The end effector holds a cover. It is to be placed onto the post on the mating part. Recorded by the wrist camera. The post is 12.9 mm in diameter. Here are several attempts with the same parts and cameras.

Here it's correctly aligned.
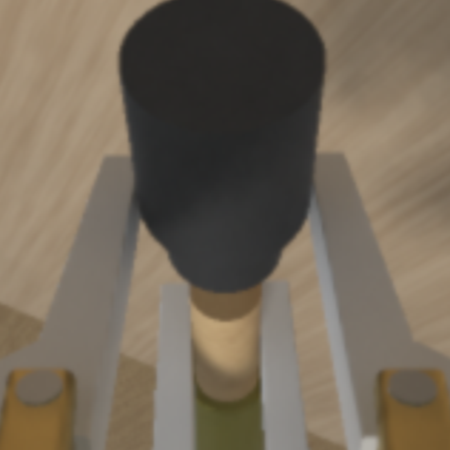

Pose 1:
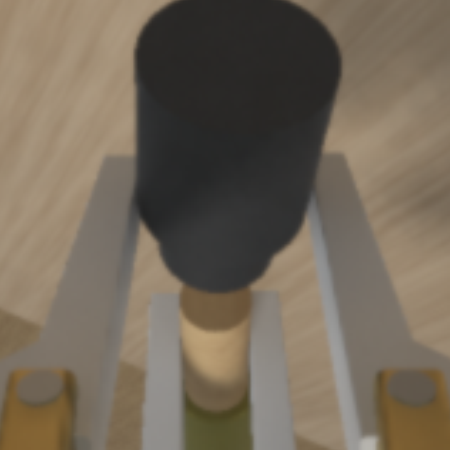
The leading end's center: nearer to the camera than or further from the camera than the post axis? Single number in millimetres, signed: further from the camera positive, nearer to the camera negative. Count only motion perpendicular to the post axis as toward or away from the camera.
+1.9

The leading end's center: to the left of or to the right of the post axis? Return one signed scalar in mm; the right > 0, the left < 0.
+0.1

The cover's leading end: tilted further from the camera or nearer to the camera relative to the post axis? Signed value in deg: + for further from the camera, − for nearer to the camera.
0.0

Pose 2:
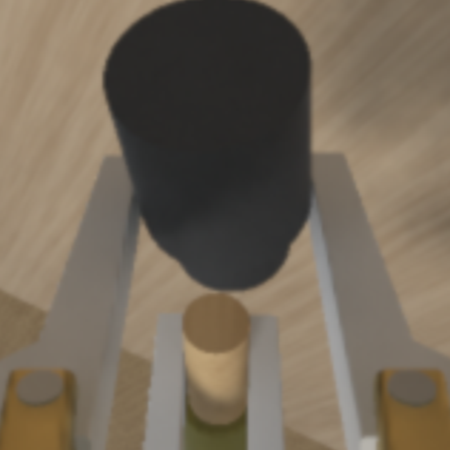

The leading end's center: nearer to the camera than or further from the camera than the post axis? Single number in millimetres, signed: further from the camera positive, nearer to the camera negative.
+0.1

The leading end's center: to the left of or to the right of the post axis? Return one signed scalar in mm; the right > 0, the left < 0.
+3.3

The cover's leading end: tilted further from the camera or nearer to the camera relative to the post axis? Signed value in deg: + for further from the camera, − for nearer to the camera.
+3.2

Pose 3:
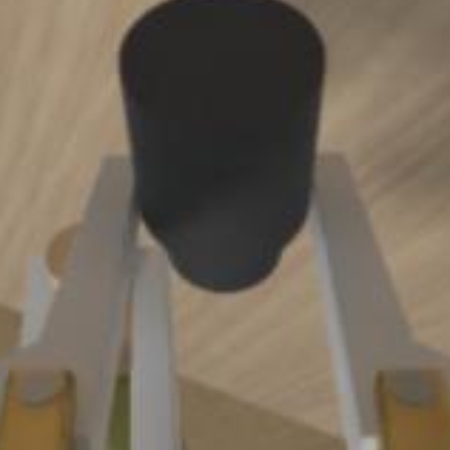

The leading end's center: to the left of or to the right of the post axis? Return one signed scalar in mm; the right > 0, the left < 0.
+22.9

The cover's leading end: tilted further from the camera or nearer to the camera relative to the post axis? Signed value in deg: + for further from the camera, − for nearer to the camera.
+0.5

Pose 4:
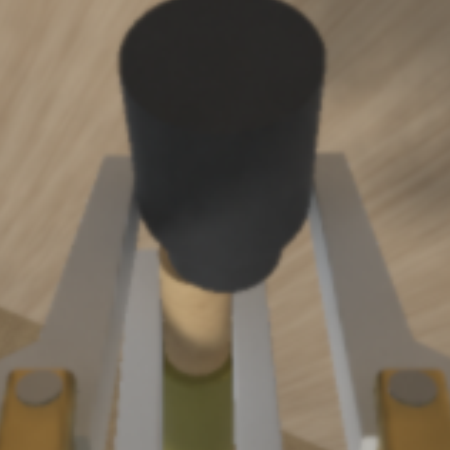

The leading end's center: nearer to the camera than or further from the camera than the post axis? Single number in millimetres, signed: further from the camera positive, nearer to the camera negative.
-1.3

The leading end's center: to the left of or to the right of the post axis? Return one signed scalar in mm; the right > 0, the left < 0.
+4.7

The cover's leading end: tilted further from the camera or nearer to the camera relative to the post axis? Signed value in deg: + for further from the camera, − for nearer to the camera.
+0.3

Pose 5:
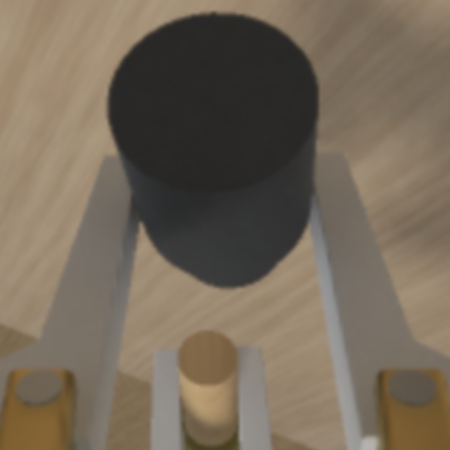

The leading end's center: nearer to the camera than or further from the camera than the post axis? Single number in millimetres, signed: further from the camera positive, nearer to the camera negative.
-2.5

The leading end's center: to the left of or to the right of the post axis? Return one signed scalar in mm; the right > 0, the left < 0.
+4.8

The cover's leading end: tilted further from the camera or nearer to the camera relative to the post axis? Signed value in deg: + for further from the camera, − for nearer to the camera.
+10.8

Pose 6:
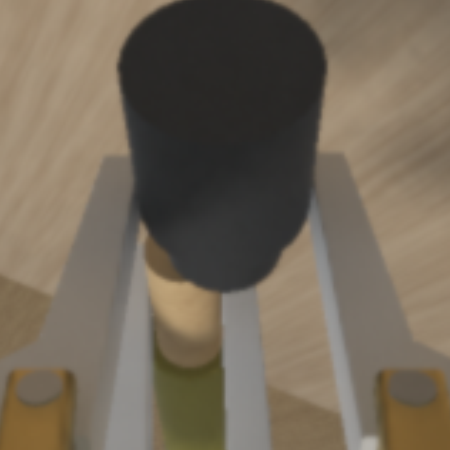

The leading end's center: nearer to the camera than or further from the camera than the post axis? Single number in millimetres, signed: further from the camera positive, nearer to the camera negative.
-0.3

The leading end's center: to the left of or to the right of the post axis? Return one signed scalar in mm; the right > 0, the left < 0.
+7.1

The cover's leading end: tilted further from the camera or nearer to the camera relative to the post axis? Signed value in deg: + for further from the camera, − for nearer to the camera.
0.0

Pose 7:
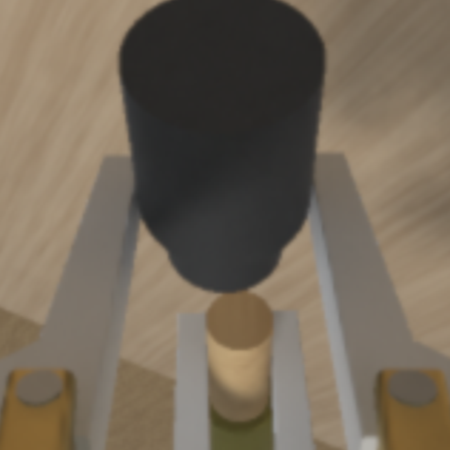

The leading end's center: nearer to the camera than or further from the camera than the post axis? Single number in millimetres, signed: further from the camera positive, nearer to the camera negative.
-1.6

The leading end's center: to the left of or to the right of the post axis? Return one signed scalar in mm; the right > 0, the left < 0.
-2.6

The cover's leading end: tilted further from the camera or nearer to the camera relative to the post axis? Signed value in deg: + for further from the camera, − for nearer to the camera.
0.0
